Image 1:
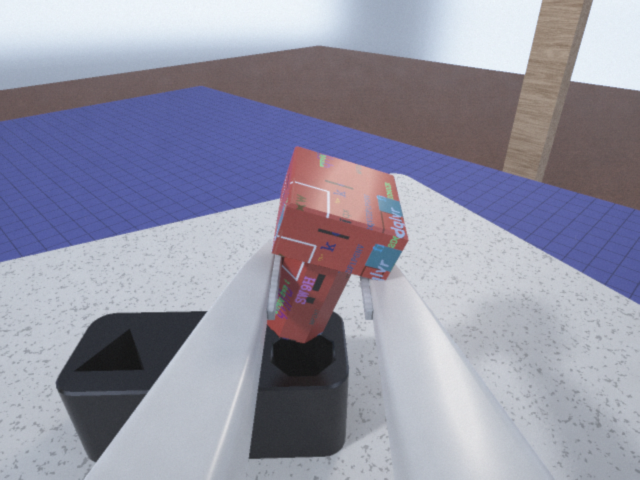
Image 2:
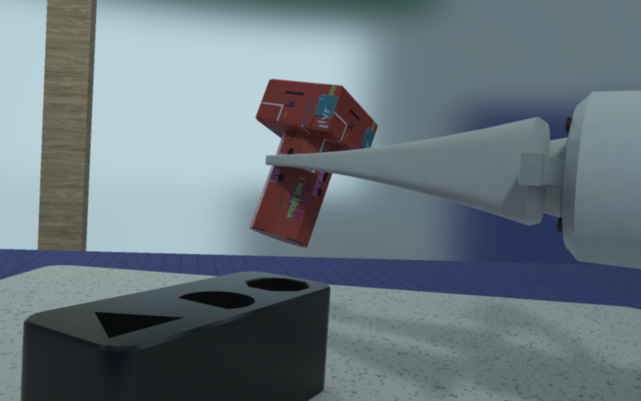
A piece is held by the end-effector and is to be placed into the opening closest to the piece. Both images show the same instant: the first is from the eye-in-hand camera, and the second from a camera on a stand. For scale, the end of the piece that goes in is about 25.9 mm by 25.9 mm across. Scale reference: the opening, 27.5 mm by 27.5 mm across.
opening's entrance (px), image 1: (302, 351)
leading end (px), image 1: (293, 316)
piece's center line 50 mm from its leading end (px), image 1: (331, 226)
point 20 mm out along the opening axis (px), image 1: (302, 317)
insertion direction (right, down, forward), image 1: [0.00, 0.85, 0.52]
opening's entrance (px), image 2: (278, 284)
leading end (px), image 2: (277, 237)
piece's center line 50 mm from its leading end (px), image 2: (313, 134)
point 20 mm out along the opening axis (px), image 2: (280, 240)
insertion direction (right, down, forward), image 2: [-0.06, 1.00, 0.05]
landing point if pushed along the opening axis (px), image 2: (274, 285)
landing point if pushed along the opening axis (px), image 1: (295, 352)

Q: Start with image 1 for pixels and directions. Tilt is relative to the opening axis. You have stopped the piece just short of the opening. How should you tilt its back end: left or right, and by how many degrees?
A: Left, 17°

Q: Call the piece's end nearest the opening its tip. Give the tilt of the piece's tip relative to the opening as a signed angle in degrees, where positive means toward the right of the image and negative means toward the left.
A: -17°

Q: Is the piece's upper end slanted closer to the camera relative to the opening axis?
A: yes

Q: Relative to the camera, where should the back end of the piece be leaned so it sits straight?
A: Away from the camera

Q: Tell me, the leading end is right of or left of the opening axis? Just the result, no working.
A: left

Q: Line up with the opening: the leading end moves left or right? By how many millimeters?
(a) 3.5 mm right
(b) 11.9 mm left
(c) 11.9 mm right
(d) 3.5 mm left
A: a
